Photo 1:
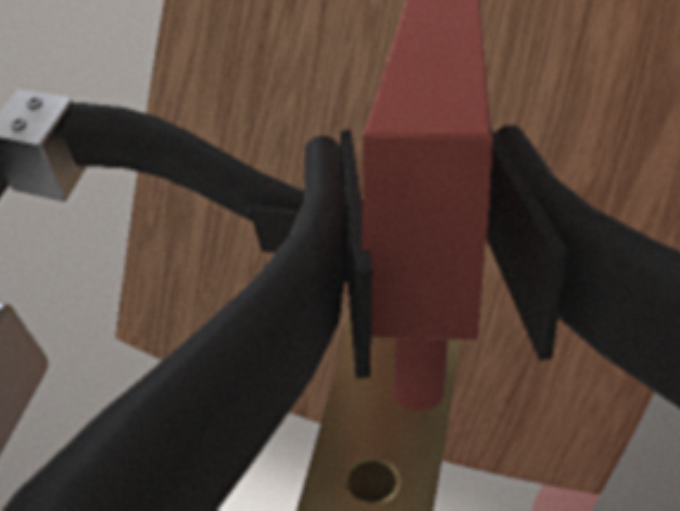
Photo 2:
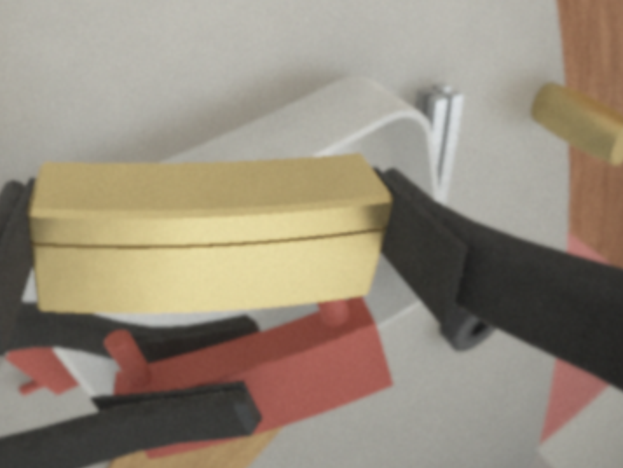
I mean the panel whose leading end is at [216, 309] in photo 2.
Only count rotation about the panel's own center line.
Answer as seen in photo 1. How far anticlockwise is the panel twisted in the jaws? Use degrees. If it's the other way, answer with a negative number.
-11
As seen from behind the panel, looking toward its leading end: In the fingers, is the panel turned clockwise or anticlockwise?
clockwise
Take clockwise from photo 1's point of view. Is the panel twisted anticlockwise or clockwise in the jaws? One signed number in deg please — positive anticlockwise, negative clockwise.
-11
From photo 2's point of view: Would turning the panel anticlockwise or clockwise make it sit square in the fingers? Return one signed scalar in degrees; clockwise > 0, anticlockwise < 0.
+11
